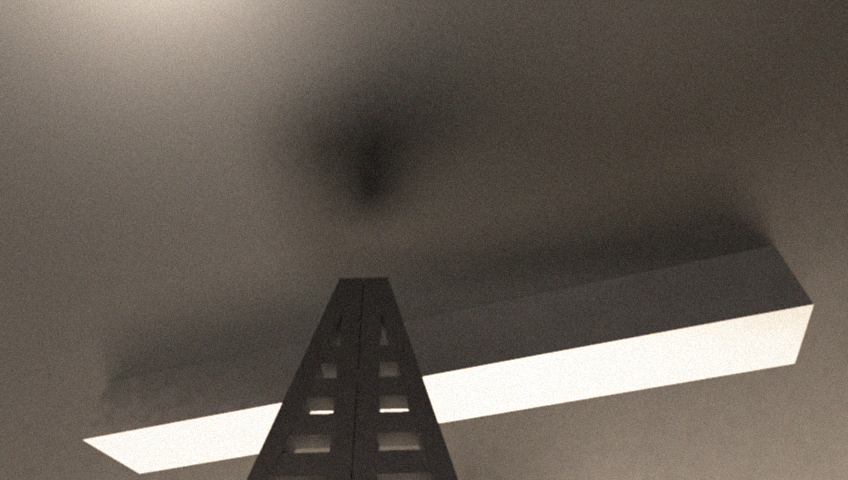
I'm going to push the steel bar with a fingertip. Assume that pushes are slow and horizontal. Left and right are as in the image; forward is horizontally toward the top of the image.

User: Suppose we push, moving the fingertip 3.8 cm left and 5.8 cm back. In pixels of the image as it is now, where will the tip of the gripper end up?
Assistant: (241, 424)

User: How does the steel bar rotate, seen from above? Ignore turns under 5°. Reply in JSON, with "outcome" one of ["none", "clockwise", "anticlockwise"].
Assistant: {"outcome": "anticlockwise"}

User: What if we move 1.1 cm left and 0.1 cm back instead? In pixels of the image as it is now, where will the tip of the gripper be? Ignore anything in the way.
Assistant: (311, 287)
